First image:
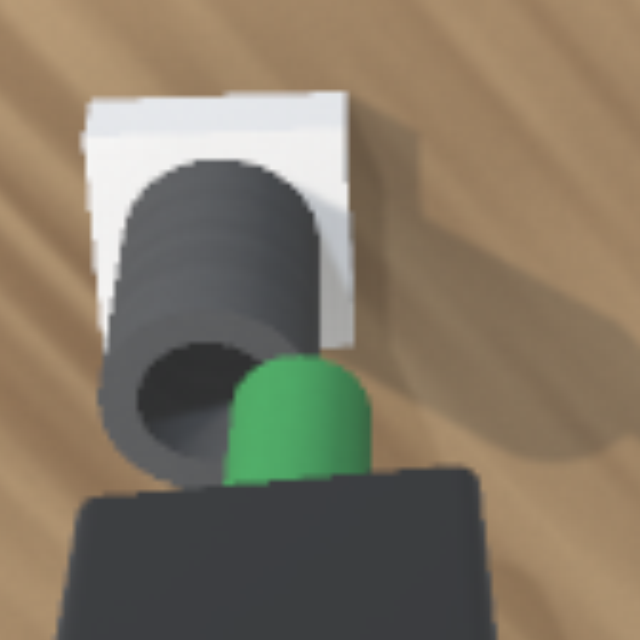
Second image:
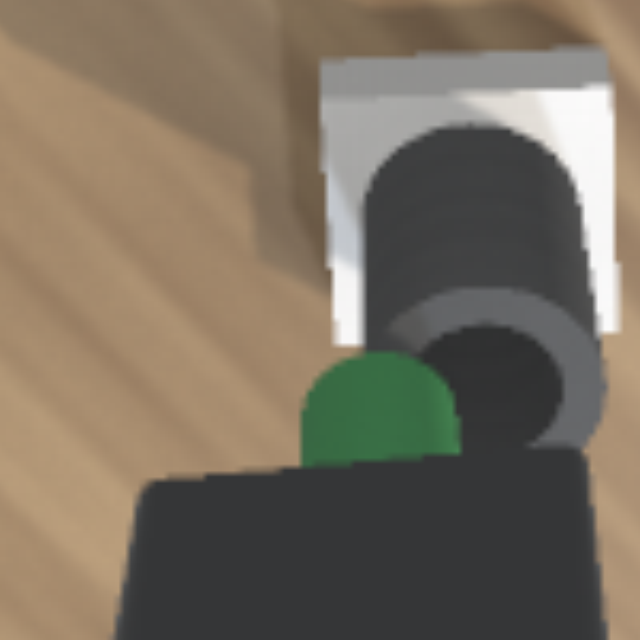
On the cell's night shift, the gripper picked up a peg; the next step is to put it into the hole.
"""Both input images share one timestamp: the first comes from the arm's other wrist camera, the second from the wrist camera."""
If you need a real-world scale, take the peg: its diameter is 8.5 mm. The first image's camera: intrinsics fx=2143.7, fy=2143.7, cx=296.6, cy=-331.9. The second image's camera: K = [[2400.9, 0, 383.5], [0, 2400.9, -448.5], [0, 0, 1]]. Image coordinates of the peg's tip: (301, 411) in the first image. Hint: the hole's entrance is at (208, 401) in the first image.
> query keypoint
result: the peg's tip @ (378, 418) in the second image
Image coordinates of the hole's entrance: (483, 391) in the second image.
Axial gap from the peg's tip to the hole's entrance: 1.5 mm
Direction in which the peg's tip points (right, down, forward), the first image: [0.05, -0.38, 0.93]
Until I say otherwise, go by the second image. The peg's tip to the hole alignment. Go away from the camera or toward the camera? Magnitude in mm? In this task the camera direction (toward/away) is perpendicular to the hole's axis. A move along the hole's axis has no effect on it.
Toward, 0.3 mm
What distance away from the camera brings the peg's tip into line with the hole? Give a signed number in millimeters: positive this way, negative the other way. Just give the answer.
-0.3
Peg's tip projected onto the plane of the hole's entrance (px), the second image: (378, 400)
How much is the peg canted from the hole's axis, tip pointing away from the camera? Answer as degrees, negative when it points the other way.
2.0
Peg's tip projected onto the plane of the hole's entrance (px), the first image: (302, 395)
